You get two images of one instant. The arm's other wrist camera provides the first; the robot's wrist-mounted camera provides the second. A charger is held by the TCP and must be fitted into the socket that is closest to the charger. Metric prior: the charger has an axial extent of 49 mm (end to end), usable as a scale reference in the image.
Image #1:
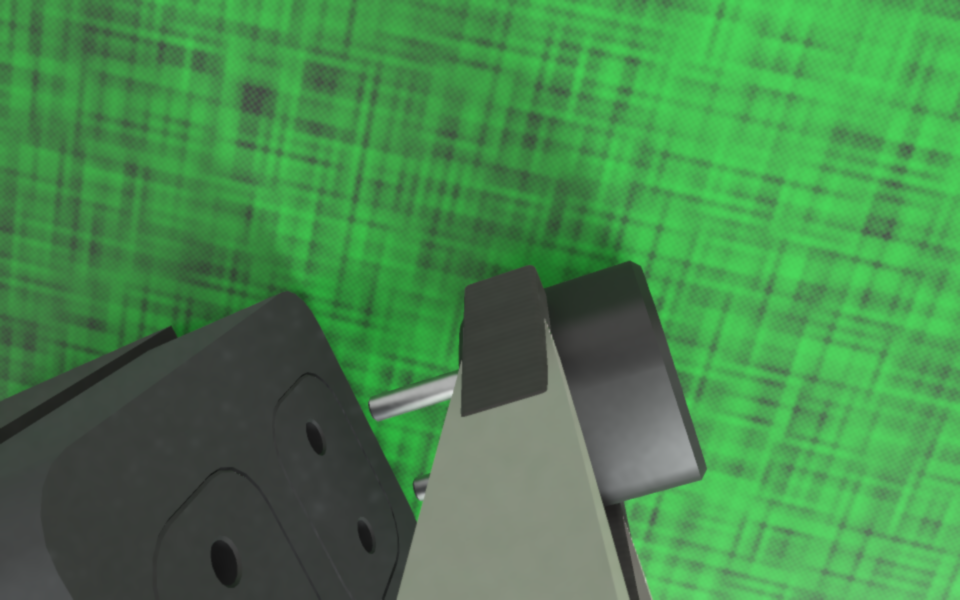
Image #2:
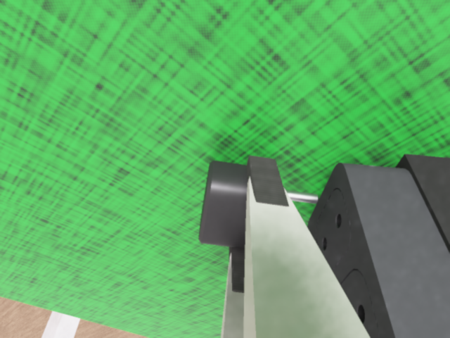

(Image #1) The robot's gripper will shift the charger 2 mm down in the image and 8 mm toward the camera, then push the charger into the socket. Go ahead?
No. Swing the charger's back end 4° up in the image, pivoting on its tip. Roll it 17° clockwise, as seen from its back end. Then make that move, and push it straight in.
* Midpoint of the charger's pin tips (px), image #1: [395, 451]
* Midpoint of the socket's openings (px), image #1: [341, 486]
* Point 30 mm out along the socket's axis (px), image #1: [507, 423]
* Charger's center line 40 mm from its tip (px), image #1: [618, 384]
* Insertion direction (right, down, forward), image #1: [-0.91, 0.38, 0.19]
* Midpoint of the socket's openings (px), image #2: [330, 232]
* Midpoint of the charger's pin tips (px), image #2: [310, 215]
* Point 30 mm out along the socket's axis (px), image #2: [263, 226]
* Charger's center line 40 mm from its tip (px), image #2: [224, 204]
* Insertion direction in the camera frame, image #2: [1.00, 0.09, 0.03]
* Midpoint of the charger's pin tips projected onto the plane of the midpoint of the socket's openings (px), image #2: [327, 217]
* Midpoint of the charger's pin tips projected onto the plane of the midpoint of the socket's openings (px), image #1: [354, 466]

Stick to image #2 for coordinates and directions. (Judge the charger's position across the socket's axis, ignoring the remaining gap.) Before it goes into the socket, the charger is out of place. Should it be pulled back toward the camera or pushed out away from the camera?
Pulled back

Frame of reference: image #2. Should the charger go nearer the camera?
Yes
